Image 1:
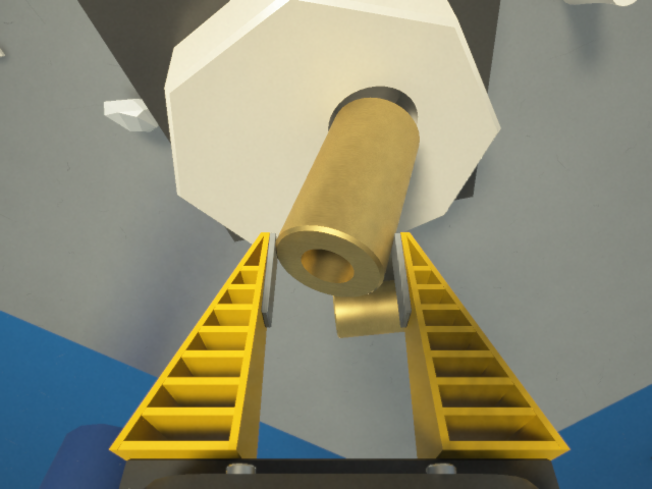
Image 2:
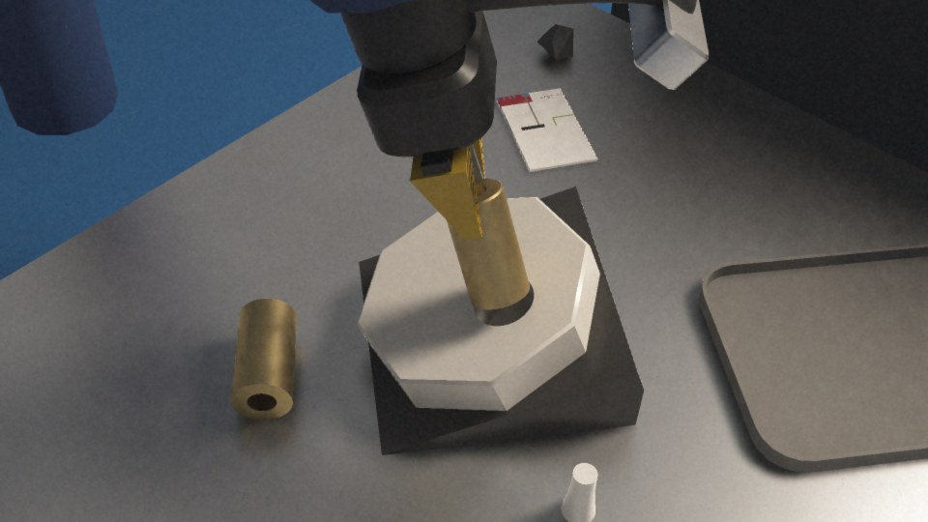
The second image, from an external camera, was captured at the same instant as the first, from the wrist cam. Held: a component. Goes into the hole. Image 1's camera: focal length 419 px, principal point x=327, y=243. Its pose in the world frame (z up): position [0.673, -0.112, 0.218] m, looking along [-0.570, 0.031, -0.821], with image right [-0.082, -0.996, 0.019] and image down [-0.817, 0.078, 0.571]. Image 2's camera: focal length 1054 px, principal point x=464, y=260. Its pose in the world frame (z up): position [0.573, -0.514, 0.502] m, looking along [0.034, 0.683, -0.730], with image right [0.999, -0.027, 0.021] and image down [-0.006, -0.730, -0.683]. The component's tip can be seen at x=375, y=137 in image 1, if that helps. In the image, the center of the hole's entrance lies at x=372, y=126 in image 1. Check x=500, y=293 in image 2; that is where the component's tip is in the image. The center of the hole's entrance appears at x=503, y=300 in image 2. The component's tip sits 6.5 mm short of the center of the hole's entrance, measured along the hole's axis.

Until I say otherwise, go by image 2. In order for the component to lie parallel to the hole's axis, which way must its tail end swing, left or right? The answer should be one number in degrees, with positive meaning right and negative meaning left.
-9.1

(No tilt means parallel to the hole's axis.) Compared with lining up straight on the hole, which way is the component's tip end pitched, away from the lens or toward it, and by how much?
Toward the lens, 20.2°

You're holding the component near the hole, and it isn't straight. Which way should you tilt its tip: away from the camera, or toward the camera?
away

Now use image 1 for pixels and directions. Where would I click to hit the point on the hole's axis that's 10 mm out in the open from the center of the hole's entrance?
x=376, y=143

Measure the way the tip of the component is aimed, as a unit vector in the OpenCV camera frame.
[0.29, -0.76, 0.58]

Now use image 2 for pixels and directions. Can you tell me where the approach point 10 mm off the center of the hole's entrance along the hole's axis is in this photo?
x=498, y=289

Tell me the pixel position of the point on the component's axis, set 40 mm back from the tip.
x=482, y=230

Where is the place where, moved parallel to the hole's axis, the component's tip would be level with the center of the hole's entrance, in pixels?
x=503, y=299

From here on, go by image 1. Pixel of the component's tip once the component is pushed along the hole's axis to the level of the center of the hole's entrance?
x=372, y=126

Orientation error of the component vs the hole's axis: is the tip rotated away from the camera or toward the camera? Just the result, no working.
away

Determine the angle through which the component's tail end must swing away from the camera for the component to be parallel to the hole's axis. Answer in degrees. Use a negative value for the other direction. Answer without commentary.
7.7
